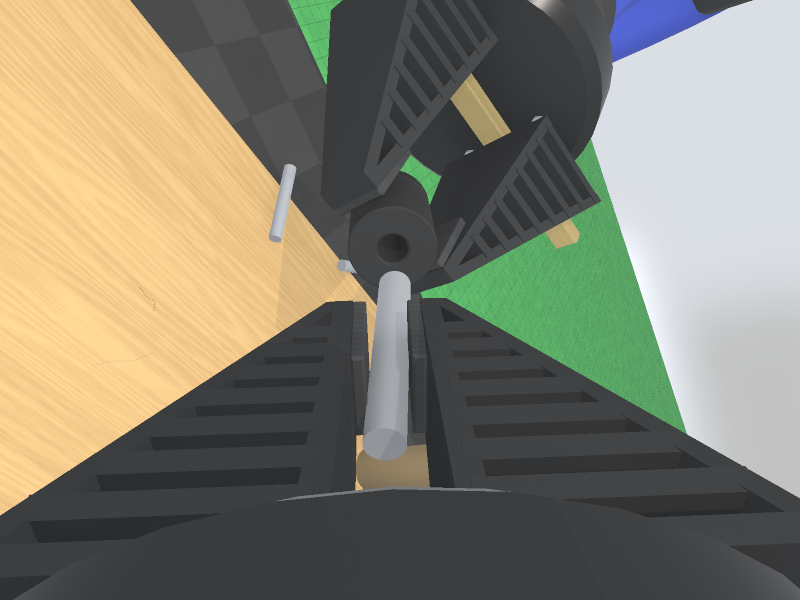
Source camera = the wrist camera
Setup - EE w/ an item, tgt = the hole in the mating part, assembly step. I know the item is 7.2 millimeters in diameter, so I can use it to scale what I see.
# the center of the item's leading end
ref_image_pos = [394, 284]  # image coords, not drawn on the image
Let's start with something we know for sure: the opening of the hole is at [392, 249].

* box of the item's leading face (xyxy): [379, 271, 410, 297]
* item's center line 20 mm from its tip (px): [391, 336]
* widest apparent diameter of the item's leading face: 31 px
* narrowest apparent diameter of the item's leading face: 27 px
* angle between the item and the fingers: 4.5 degrees
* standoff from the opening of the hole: 13.1 mm
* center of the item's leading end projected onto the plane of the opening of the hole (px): [393, 259]
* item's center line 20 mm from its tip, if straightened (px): [397, 332]

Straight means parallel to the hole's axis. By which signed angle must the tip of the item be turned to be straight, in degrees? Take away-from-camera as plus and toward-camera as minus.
+2.5°

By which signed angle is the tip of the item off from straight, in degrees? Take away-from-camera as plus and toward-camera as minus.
-2.5°

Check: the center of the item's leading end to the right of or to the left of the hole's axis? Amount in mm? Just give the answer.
0.0 mm

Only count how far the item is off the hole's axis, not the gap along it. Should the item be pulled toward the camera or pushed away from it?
pulled

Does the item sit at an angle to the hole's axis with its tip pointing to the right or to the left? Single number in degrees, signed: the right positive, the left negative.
3.7
